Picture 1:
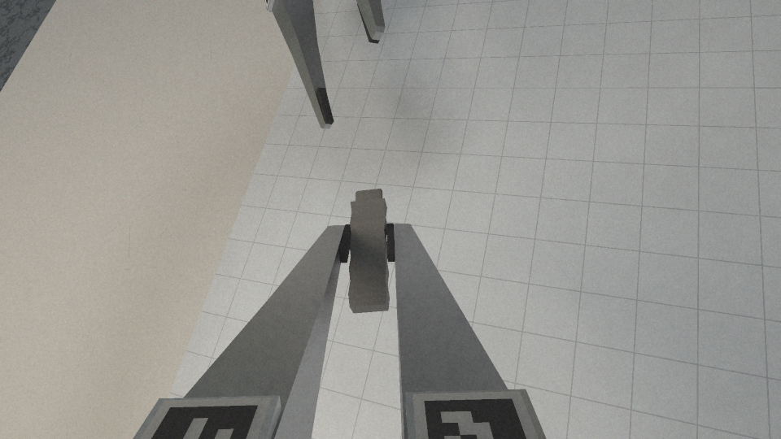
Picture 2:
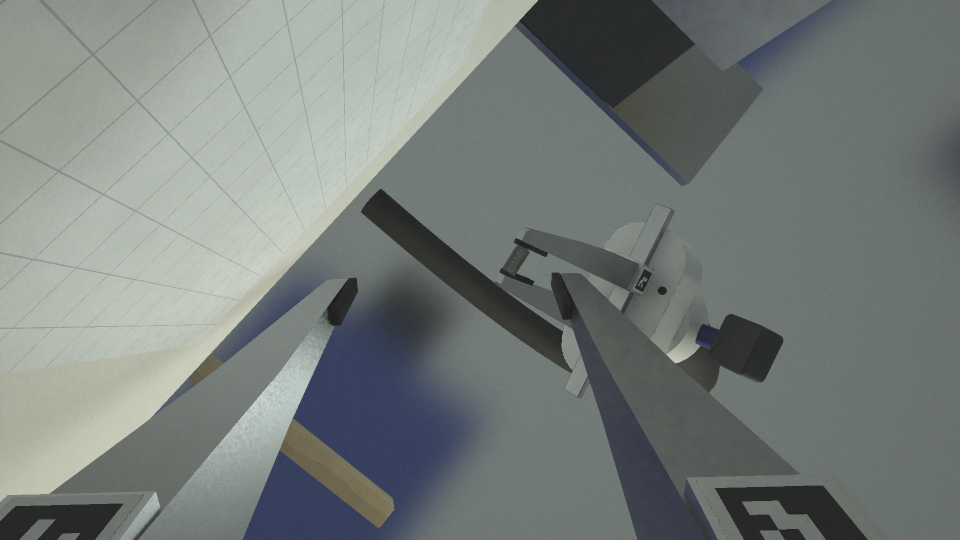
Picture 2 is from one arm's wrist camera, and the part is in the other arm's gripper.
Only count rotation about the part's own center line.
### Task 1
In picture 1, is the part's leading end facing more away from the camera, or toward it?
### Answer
away
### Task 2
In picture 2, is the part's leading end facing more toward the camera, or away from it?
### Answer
toward
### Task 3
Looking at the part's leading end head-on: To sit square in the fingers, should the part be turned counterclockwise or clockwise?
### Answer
counterclockwise
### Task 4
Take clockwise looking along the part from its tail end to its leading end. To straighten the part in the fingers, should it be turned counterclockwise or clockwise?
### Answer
clockwise
